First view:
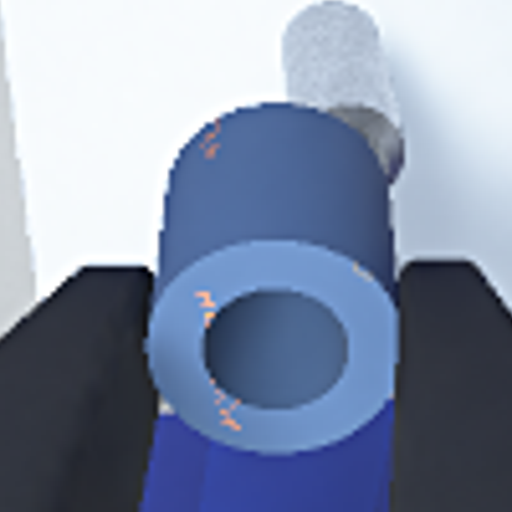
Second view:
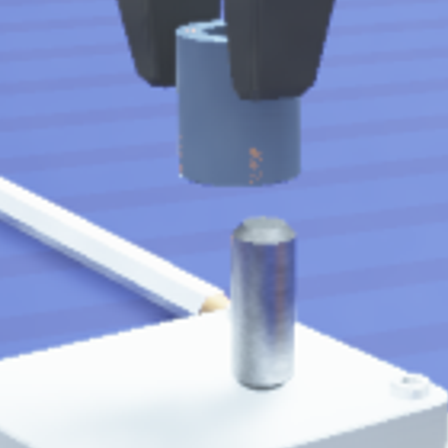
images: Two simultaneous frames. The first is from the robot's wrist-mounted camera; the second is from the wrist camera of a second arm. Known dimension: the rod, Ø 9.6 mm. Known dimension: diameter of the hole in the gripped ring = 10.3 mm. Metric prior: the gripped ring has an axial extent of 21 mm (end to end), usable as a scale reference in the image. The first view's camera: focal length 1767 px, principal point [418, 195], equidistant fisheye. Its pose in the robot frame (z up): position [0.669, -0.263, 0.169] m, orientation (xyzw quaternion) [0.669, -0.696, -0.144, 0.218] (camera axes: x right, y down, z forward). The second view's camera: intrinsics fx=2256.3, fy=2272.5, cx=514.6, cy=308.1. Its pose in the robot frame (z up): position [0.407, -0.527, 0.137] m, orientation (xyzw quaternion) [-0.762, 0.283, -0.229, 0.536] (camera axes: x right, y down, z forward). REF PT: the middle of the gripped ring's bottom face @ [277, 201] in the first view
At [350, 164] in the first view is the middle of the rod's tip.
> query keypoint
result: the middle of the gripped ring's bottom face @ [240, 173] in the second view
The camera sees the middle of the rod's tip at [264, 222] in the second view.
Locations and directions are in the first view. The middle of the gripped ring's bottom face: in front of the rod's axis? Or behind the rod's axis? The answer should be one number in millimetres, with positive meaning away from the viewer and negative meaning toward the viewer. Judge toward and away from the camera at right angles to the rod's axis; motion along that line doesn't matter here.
-1
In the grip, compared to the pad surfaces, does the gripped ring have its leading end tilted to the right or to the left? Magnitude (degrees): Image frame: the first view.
Left, 4 deg
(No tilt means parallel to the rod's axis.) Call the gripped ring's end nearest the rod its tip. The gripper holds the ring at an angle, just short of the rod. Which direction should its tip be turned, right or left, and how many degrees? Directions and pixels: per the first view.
Left, 3 degrees
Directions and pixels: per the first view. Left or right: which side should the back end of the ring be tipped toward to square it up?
Right
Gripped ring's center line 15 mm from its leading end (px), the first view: [275, 303]
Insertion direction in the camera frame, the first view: [-0.11, -0.49, 0.86]
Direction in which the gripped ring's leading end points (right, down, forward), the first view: [-0.06, -0.49, 0.87]
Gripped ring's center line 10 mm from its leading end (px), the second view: [239, 106]
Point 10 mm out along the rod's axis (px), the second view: [264, 156]
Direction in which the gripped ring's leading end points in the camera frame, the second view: [-0.02, 0.96, 0.29]
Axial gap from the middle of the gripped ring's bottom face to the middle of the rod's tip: 6 mm
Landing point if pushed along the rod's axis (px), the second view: [240, 212]
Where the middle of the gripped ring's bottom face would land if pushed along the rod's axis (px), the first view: [274, 166]
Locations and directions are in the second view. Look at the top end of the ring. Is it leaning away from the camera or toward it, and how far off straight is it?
Away from the camera, 2 degrees
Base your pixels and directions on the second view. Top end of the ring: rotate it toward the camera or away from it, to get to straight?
Toward
